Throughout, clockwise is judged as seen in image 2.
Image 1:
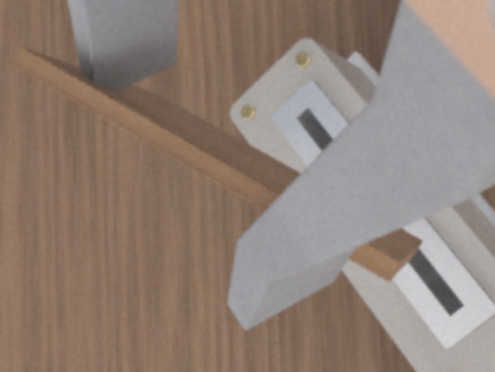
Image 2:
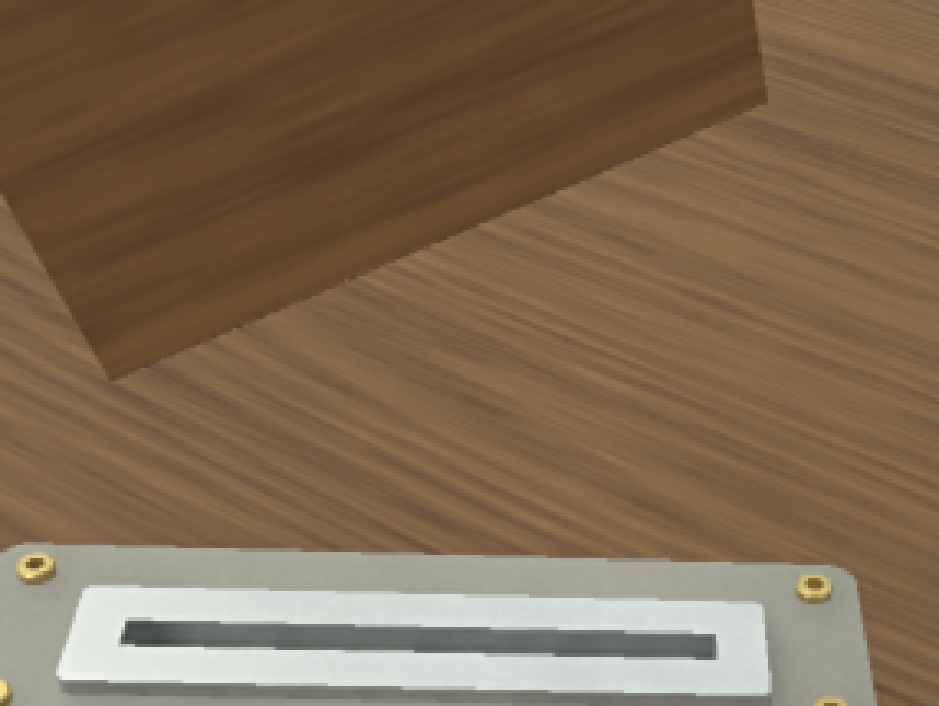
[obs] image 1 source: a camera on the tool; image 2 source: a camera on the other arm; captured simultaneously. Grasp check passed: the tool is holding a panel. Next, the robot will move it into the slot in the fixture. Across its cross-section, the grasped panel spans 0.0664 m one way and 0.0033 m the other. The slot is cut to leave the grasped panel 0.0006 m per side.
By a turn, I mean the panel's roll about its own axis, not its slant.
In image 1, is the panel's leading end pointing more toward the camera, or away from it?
Away

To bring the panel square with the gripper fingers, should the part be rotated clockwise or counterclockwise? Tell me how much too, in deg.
Clockwise, 22°
